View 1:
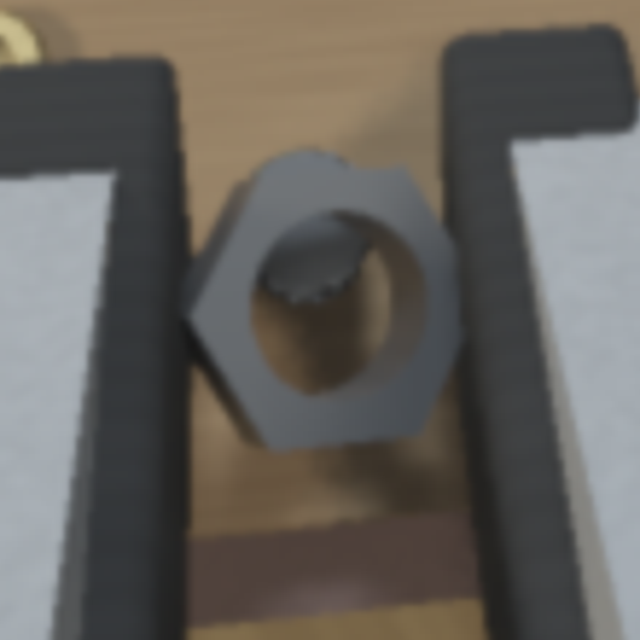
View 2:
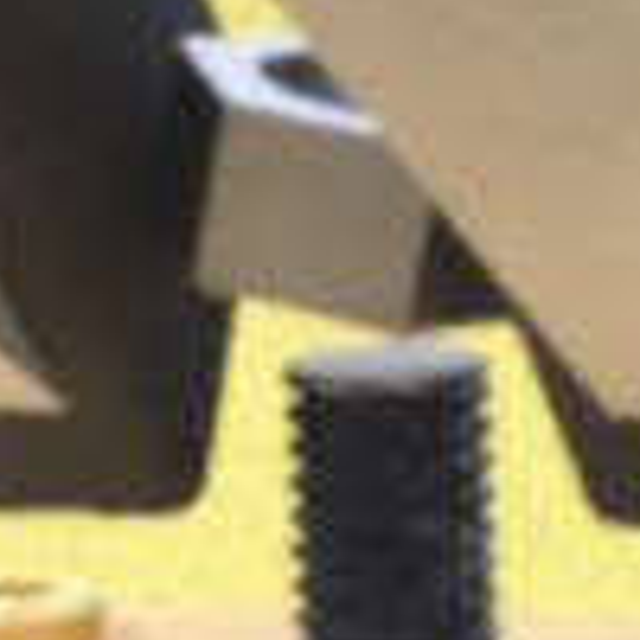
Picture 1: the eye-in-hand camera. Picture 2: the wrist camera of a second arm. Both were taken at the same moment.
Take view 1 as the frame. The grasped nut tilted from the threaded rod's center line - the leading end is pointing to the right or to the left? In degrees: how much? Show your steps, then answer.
Leading end at (307, 304)
10 mm back along its center line: (376, 304)
If it were straight, that would be at (305, 294)
The difference has a component of 71.7 px to the right
At about 29.21 px/mm, that's 71.7 / 29.21 = 2.5 mm
Its top leans asin(2.5 / 10) = 14° that way, so its leading end points to the left
Final answer: 14 deg left
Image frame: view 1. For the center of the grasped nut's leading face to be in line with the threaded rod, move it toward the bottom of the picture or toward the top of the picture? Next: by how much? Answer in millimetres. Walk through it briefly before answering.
Leading end at (307, 304), threaded rod at (304, 219)
Gap along the axis ≈ 2.9 mm
Pushed straight on, it lands at (308, 307)
Its miss has a component of 87.8 px toward the bottom of the picture
Scale that way ≈ 25.52 px/mm
Offset = 87.8 / 25.52 = 3.4 mm
Final answer: 3.4 mm up
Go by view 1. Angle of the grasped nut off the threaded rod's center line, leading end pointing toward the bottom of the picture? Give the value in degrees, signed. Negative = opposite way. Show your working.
Leading end at (307, 304)
10 mm back along its center line: (376, 304)
If it were straight, that would be at (305, 294)
The difference has a component of 9.7 px toward the bottom of the picture
At about 30.31 px/mm, that's 9.7 / 30.31 = 0.3 mm
Its top leans asin(0.3 / 10) = 2° that way, so its leading end points toward the top of the picture
Final answer: -2
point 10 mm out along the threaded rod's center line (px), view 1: (302, 198)
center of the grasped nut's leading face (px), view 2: (346, 274)
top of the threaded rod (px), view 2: (385, 358)
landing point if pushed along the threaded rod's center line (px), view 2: (351, 383)
